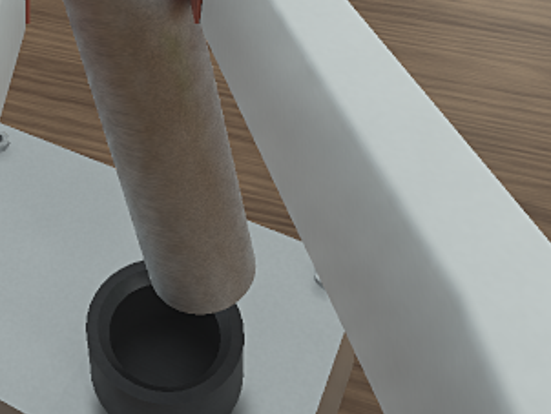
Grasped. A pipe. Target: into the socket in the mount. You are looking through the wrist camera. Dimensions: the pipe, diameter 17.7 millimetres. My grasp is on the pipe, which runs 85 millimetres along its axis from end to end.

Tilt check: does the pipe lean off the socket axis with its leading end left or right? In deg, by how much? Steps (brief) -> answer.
Leading end at (201, 266)
50 mm back along its center line: (140, 36)
If it were straight, that would be at (200, 37)
The difference has a component of 59.9 px left
At about 7.27 px/mm, that's 59.9 / 7.27 = 8.2 mm
Its top leans asin(8.2 / 50) = 9° that way, so its leading end points right
Answer: right, 9°
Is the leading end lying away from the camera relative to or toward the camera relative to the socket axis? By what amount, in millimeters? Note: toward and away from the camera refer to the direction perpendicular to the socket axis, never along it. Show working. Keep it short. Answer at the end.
Leading end at (201, 266), socket at (164, 326)
Gap along the axis ≈ 10.6 mm
Pushed straight in, it lands at (202, 305)
Its miss has a component of 22.7 px away from the camera
Scale that way ≈ 5.4 px/mm
Offset = 22.7 / 5.4 = 4.2 mm
Answer: away, 4.2 mm
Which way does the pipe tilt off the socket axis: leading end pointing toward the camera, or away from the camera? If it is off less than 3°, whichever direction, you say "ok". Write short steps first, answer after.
If it were straight, the pipe would be seen about 36° from end-on
It's seen about 38° from end-on
Its top leans 38 - 36 = 2° away from the camera, so its leading end points toward the camera
Answer: ok
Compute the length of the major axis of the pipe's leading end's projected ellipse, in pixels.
106 px
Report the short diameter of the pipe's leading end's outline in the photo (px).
91 px
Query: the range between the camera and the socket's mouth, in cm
17.7 cm
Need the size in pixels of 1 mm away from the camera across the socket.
5.5
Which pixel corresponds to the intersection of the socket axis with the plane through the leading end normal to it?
(162, 287)
